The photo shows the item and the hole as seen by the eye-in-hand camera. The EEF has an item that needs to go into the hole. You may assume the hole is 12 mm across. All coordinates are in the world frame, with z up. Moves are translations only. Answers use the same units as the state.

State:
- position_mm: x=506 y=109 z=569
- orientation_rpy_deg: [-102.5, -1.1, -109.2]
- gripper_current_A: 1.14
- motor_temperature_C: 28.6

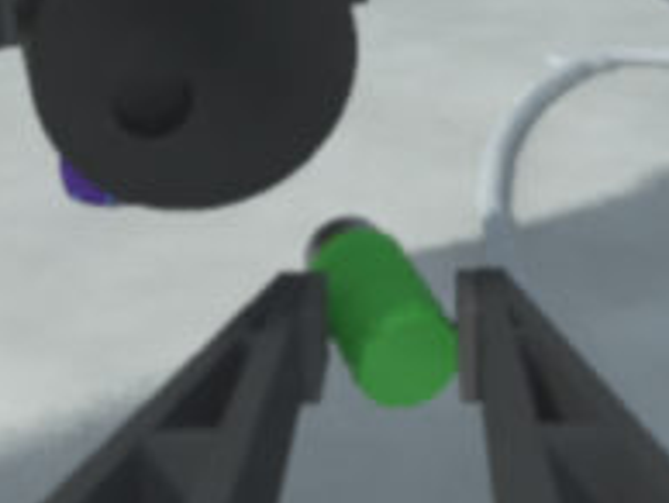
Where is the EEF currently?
x=506 y=109 z=569
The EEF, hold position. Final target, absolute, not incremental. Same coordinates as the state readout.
x=506 y=109 z=569
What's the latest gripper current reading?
1.14 A
